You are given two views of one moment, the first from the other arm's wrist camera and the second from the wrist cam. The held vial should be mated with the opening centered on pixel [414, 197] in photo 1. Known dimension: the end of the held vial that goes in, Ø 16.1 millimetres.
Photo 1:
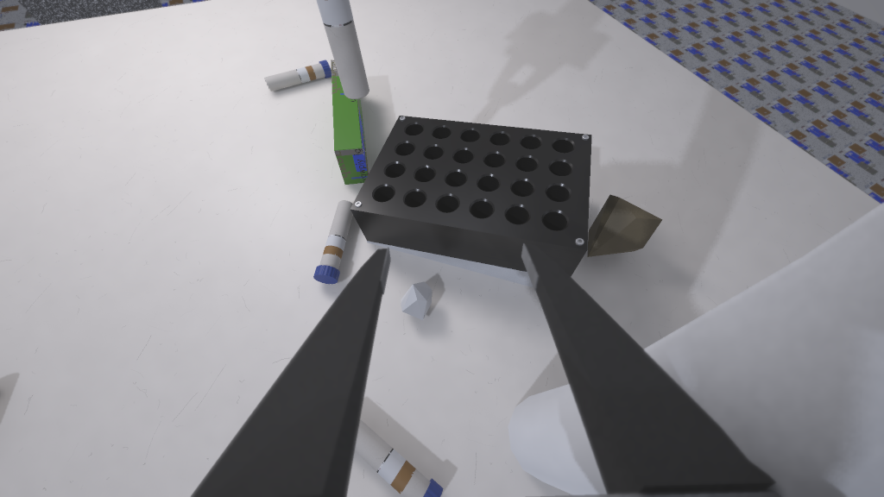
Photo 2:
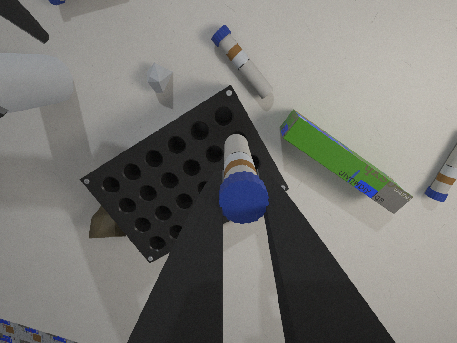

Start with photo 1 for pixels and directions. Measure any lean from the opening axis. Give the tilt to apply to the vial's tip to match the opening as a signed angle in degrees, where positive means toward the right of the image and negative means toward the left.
+4°
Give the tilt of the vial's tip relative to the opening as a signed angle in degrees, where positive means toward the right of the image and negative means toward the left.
-4°
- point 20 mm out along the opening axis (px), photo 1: (410, 180)
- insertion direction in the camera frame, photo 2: [-0.01, -0.31, 0.95]
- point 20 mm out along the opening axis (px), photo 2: (197, 135)
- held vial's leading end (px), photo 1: (357, 93)
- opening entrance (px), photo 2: (199, 131)
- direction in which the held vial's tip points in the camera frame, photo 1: [0.03, 0.56, 0.83]
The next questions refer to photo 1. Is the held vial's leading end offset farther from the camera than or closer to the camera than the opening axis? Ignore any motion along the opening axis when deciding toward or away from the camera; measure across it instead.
farther
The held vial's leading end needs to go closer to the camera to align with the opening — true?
yes
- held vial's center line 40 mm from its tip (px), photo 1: (338, 20)
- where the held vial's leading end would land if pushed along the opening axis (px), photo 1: (386, 180)
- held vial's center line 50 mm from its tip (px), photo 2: (239, 173)
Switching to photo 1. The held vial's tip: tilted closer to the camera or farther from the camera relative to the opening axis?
closer
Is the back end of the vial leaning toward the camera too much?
No
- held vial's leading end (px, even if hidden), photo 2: (236, 145)
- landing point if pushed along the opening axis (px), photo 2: (232, 127)
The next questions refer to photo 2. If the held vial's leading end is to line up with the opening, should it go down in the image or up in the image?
down
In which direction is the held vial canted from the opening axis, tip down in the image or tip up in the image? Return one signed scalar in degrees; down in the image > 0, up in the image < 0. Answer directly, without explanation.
-4
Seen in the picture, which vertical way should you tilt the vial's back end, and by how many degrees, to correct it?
Up, 4°
